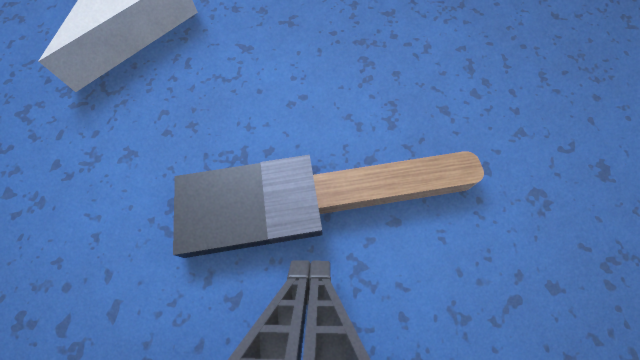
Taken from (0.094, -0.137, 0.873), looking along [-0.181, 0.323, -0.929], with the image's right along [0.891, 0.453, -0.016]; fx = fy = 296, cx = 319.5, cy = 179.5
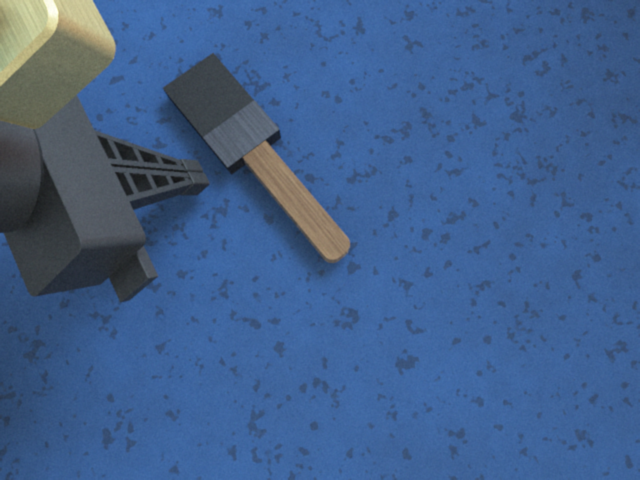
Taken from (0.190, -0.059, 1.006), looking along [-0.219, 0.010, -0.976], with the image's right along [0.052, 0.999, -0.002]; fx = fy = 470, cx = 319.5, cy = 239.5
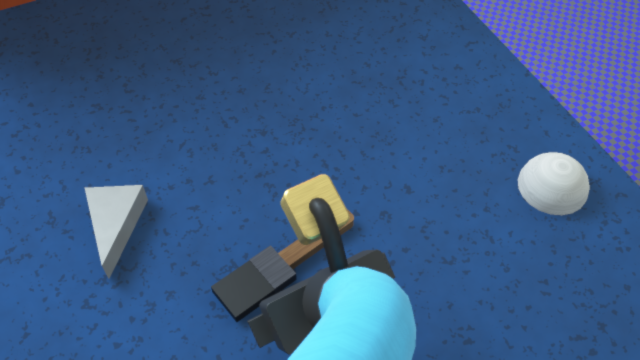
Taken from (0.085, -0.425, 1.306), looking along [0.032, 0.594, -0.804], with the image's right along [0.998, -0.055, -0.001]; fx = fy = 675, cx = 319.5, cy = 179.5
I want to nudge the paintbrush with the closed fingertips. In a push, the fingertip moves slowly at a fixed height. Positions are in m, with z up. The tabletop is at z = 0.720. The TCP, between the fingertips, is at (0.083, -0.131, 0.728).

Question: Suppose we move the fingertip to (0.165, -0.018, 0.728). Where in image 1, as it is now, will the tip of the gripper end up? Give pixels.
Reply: (541, 151)

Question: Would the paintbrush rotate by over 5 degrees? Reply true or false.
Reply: false

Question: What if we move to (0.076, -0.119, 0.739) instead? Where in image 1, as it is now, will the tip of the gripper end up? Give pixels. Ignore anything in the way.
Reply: (307, 239)

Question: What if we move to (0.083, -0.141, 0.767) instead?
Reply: (290, 294)

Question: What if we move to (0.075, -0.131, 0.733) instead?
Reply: (293, 264)

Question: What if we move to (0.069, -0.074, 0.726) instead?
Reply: (335, 163)
